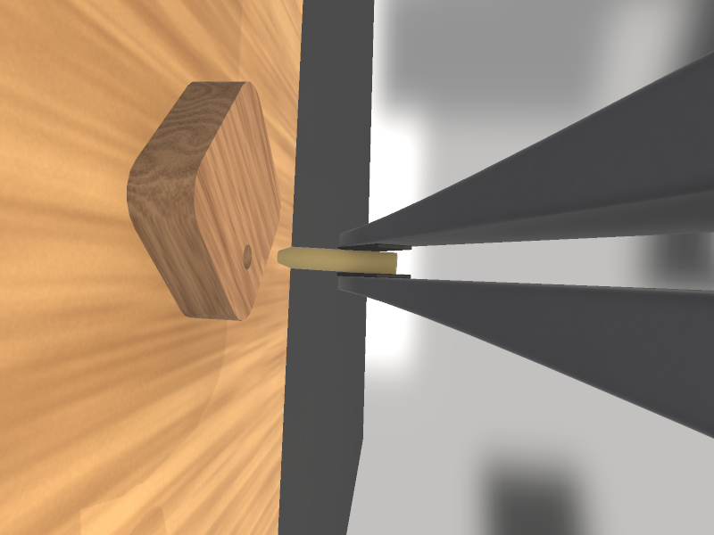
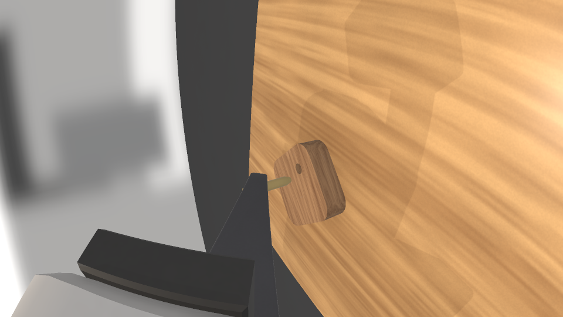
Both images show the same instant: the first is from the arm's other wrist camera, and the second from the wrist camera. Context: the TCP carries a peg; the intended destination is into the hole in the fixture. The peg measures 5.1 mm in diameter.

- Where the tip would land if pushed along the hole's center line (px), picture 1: (238, 254)
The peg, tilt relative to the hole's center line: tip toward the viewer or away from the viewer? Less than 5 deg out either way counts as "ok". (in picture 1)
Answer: ok
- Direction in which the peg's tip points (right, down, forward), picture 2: [0.84, -0.20, 0.51]
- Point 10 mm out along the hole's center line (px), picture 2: (283, 172)
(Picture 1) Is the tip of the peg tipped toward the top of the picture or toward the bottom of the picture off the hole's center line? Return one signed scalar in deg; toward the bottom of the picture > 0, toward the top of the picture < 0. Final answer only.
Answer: -1
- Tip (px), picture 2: (289, 179)
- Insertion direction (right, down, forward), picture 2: [0.86, -0.19, 0.47]
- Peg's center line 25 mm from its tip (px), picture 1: (385, 263)
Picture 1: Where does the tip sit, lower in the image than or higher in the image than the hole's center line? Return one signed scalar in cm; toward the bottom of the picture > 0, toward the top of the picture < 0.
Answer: -0.04
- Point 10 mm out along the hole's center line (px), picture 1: (286, 258)
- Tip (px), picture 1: (279, 256)
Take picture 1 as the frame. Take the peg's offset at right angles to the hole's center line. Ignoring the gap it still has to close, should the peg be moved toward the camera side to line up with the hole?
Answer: No
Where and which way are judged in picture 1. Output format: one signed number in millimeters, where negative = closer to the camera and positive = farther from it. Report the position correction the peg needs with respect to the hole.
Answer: 6.6
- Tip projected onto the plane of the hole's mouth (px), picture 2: (304, 175)
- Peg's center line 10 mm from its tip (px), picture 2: (274, 184)
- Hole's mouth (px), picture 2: (298, 168)
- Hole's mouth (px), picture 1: (247, 257)
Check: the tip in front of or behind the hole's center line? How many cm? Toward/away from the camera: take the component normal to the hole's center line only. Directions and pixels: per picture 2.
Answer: In front, 0.47 cm
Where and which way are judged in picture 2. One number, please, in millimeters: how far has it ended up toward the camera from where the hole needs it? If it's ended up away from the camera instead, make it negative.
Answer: +4.7 mm
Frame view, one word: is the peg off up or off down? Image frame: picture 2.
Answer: down
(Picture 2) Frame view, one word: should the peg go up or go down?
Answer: up
